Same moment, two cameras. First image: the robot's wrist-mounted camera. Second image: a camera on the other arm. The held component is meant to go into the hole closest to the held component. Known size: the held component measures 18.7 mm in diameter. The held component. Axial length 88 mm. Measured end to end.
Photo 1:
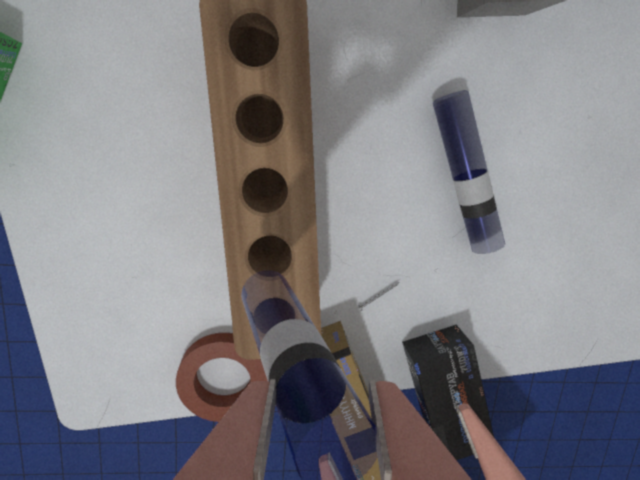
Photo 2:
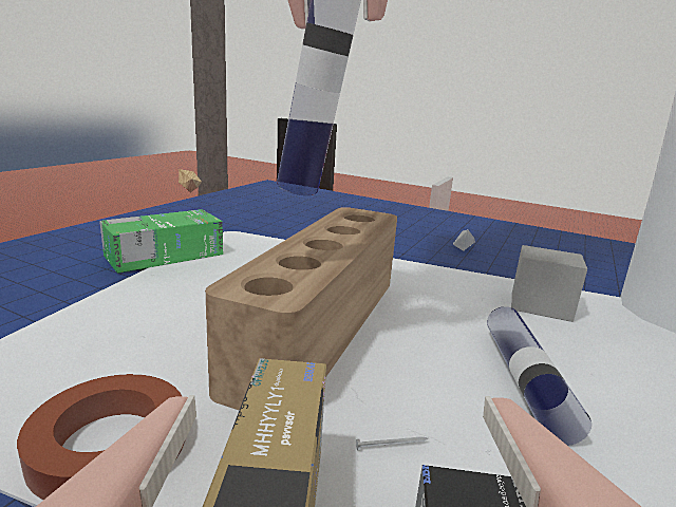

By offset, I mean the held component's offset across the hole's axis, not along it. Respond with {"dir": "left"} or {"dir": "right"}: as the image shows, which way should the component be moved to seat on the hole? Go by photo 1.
{"dir": "right"}
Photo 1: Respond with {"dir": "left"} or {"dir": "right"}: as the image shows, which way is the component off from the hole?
{"dir": "left"}
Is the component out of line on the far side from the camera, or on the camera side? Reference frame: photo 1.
On the far side from the camera, 2.5 mm.
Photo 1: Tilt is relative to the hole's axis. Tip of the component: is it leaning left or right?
Left.
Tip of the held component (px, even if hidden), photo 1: [265, 292]
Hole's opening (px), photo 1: [270, 257]
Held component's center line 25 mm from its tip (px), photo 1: [278, 320]
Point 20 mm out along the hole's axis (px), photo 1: [269, 272]
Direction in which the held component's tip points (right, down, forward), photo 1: [-0.28, -0.27, 0.92]
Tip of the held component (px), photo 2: [297, 188]
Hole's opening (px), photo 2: [300, 260]
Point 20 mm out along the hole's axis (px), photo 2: [301, 220]
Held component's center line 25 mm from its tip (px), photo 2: [308, 133]
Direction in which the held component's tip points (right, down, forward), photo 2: [-0.23, 0.89, 0.40]
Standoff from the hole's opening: 3.50 cm
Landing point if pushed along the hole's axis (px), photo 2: [294, 261]
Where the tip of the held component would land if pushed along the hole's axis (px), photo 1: [266, 262]
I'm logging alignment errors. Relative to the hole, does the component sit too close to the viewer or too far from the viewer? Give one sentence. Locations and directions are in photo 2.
It sits too close to the viewer.
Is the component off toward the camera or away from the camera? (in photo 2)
toward the camera
